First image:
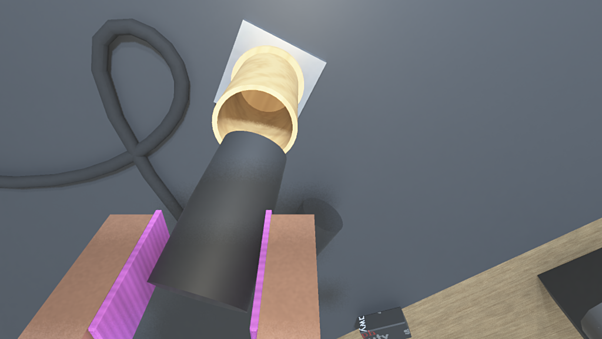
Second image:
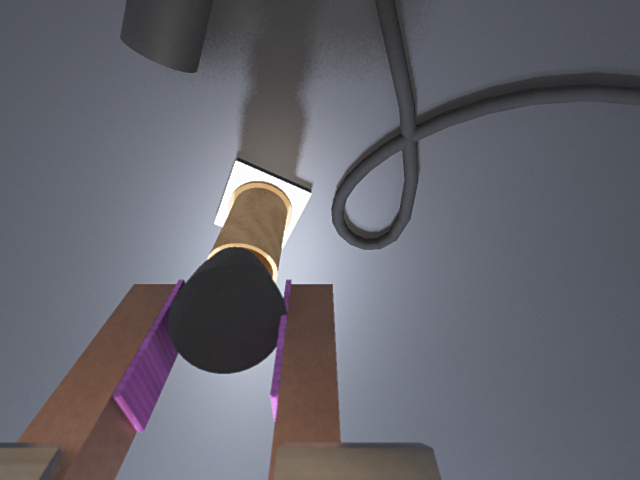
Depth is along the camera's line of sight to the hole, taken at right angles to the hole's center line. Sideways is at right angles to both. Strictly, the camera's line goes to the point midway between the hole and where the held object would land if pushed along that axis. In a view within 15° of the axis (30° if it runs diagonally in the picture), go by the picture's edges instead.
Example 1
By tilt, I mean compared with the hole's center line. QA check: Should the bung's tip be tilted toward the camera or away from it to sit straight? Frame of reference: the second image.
The tip should be tilted 32° toward the camera.
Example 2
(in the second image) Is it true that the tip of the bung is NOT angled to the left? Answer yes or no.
no
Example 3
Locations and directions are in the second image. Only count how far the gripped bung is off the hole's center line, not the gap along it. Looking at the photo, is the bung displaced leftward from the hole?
Yes
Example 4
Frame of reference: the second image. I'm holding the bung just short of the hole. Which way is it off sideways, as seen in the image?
Left.
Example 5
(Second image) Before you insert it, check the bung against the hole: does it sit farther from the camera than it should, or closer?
Closer
